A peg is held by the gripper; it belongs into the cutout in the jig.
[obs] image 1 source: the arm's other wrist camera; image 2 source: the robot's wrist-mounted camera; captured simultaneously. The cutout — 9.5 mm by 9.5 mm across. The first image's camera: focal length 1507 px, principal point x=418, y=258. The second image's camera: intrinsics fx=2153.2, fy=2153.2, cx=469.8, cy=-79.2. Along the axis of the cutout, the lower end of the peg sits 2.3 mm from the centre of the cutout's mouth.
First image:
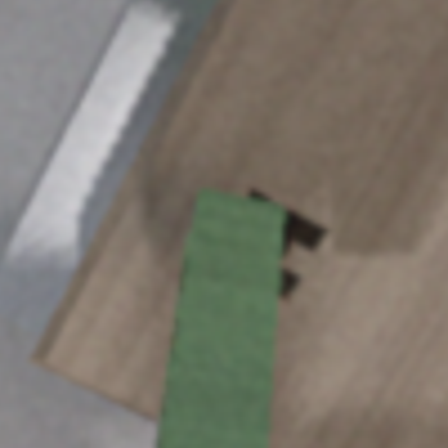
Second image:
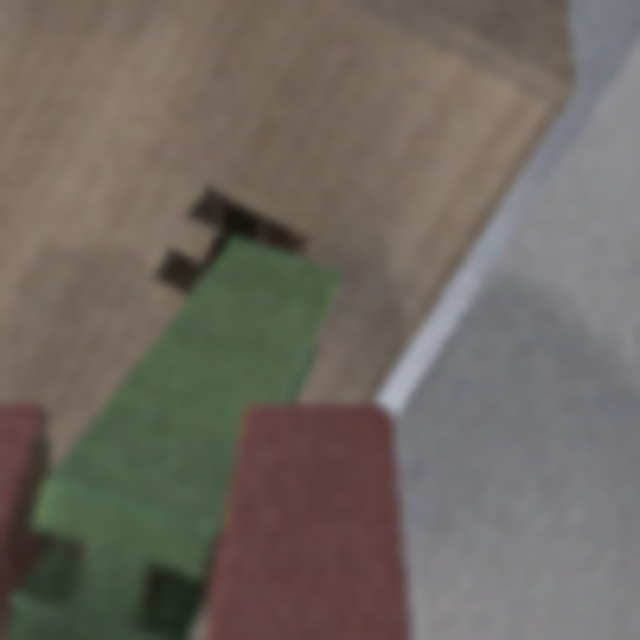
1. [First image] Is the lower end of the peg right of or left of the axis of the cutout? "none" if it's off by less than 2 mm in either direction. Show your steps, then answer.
Leading end at x=233, y=227, cutout at x=268, y=246
Gap along the axis ≈ 2.3 mm
Pushed straight in, it lands at x=236, y=220
Its miss has a component of 38.8 px left
Scale that way ≈ 9.21 px/mm
Offset = 38.8 / 9.21 = 4.2 mm
Answer: left

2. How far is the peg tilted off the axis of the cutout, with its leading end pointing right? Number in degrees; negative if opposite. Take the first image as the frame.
-7

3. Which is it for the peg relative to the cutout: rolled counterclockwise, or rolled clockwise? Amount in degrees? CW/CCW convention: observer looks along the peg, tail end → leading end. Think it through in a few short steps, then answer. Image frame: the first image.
Across its leading end, its midline runs from x=195, y=219 to x=270, y=234
Matched to the cutout, that would run from x=198, y=212 to x=267, y=241
So it's rolled about 14° counterclockwise
Answer: counterclockwise, 14 degrees

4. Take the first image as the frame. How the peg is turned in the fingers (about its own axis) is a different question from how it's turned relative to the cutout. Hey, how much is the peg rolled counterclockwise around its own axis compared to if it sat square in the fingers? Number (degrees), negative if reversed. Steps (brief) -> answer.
Across its leading end, its midline runs from x=195, y=219 to x=270, y=234
Square in the fingers, that would run from x=195, y=227 to x=271, y=226
So it's rolled about 16° clockwise
Answer: -16

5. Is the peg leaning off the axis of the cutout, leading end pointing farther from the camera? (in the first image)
no
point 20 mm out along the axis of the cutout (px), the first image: x=249, y=314
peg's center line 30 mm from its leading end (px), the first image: x=212, y=422
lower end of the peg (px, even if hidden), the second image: x=272, y=306
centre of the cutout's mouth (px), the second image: x=231, y=259
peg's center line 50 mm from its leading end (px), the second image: x=165, y=491
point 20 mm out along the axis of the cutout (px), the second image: x=203, y=394
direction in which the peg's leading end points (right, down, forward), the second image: [0.03, -0.04, 1.00]
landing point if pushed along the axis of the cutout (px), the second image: x=275, y=291
